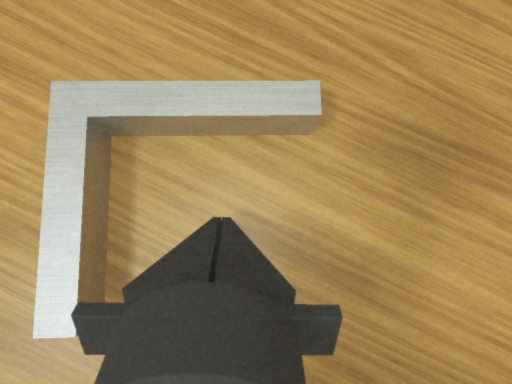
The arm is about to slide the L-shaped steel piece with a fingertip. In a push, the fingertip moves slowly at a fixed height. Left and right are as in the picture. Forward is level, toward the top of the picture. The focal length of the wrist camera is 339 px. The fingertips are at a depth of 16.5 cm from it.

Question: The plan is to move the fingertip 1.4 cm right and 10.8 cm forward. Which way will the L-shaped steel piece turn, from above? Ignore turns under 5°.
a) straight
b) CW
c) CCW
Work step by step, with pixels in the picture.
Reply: The push goes from [222, 223] to [251, 22].
In the picture, it goes mostly up.
The center of mass is at [144, 157].
The push's line passes right of the center of mass.
Pushing up, right of the center of mass, turns it counterclockwise.
Answer: c
